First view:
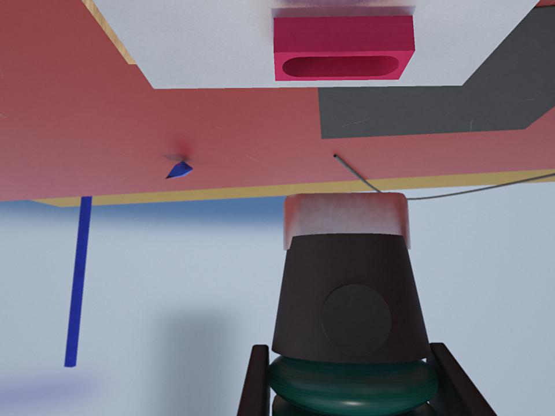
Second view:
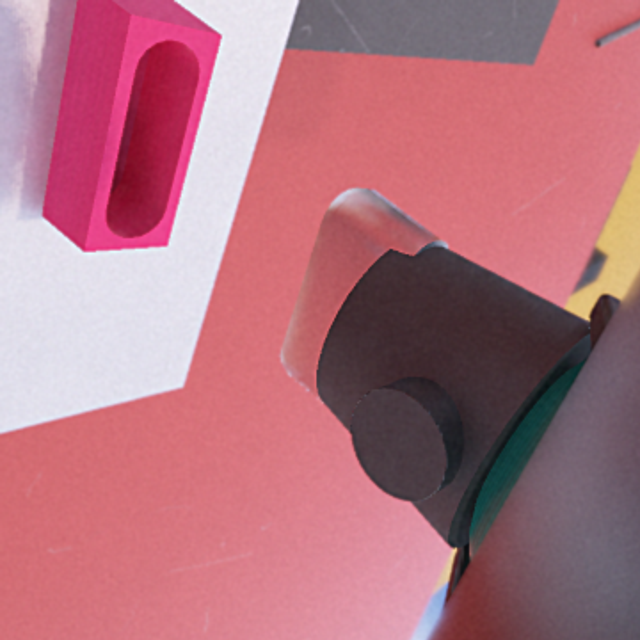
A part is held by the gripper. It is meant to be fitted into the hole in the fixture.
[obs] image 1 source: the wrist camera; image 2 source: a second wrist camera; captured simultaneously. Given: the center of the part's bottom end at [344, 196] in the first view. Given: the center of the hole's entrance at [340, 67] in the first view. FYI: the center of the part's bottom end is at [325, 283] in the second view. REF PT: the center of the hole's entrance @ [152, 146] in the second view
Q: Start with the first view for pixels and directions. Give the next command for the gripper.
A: Turn the part 3° clockwise, as seen from its back end. Then guide it straight in.
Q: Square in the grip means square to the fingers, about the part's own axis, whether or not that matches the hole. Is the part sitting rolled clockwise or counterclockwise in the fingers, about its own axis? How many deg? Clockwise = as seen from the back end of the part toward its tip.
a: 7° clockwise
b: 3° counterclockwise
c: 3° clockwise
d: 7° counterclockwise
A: b
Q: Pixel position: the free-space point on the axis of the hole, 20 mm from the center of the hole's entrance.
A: [342, 136]
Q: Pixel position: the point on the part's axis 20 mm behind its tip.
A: [346, 275]
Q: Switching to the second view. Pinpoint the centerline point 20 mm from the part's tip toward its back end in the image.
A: [430, 366]
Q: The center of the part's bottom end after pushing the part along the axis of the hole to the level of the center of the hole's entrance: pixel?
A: [152, 145]
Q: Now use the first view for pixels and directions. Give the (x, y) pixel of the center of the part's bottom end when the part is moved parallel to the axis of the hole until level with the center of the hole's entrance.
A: [340, 67]
